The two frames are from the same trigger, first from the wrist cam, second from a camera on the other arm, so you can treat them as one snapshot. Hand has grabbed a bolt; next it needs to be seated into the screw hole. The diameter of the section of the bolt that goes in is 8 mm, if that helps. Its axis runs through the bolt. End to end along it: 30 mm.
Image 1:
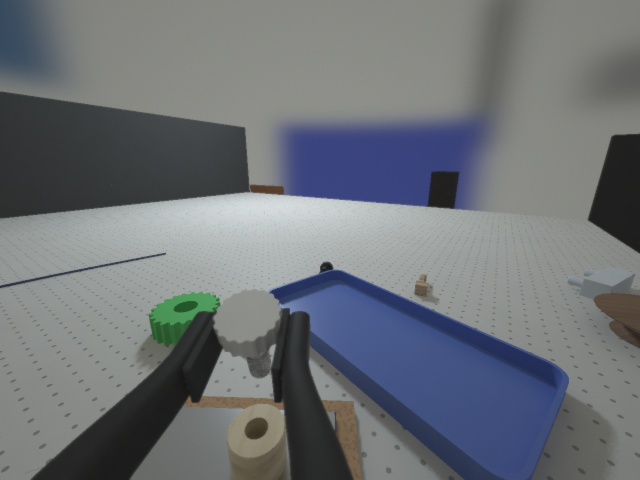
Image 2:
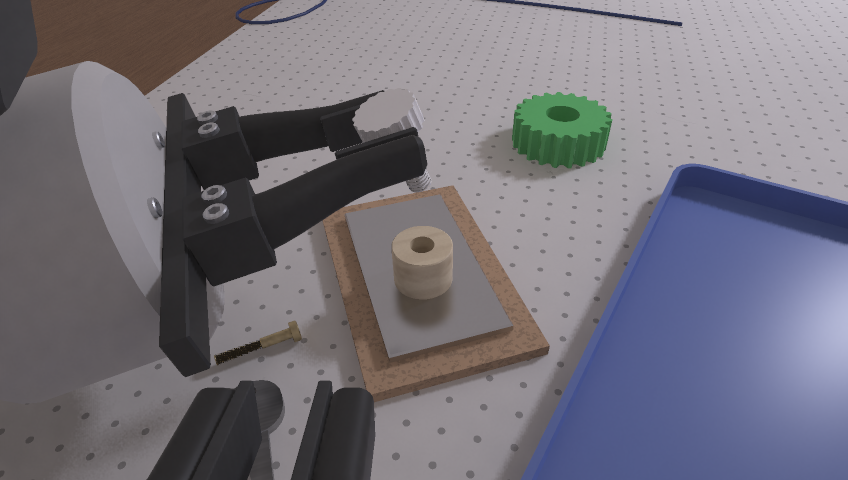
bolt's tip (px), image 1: (260, 367)
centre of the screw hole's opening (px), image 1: (256, 428)
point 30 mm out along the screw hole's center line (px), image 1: (251, 364)
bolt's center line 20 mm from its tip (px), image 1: (253, 334)
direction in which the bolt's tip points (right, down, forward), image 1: [-0.01, 0.81, 0.58]
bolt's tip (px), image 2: (420, 184)
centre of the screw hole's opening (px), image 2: (422, 244)
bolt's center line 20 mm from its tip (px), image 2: (397, 137)
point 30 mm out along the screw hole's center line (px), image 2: (419, 176)
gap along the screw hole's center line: 29.4 mm
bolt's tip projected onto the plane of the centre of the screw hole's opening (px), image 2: (423, 251)
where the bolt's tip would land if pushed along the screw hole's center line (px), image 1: (265, 430)
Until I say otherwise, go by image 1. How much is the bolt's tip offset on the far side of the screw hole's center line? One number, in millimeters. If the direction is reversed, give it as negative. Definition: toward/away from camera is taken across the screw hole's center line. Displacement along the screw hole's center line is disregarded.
-2.0
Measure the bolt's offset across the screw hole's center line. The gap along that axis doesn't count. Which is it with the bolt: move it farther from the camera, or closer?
Move it farther from the camera, 2.0 mm.
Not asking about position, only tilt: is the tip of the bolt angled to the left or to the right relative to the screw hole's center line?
right
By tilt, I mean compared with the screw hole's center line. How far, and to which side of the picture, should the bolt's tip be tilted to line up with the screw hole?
5° to the left
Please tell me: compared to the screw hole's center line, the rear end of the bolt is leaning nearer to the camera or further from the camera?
nearer
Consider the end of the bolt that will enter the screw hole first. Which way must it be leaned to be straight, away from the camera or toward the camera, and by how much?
Toward the camera, 19°
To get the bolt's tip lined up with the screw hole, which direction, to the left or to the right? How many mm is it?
3.3 mm left
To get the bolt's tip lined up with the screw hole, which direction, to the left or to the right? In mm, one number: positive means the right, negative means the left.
-3.3
